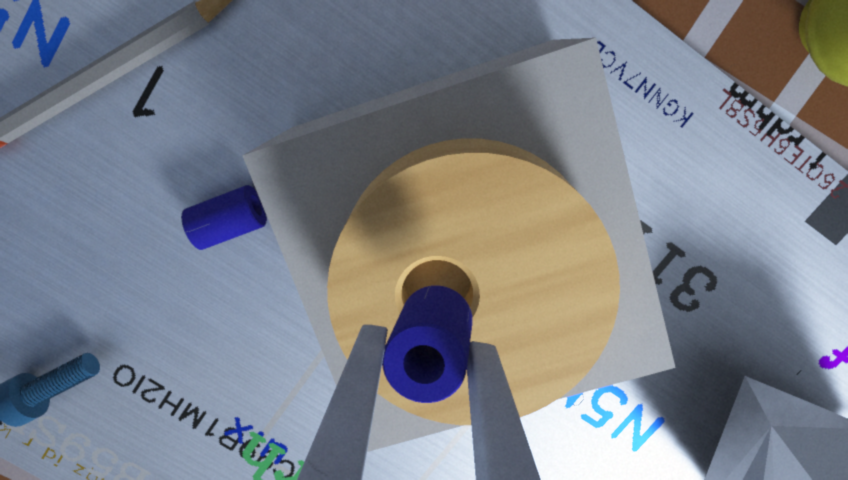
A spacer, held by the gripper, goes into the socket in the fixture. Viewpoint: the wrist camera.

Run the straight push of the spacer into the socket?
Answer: No. Swing the spacer's tail end 6° right and 4° away from the camera, pivoting on its leading end. Move the spacer 0.6 mm towards the camera. Then slide it straight in.

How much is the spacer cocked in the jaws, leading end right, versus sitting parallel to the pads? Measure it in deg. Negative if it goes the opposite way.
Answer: 6
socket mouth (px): (437, 296)
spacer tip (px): (436, 319)
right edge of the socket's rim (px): (473, 296)
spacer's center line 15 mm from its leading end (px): (429, 344)
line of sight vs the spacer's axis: 20°
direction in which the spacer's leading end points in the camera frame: [0.11, -0.22, 0.97]
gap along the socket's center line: 12.9 mm
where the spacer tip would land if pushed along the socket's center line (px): (436, 298)
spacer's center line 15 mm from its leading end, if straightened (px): (436, 349)
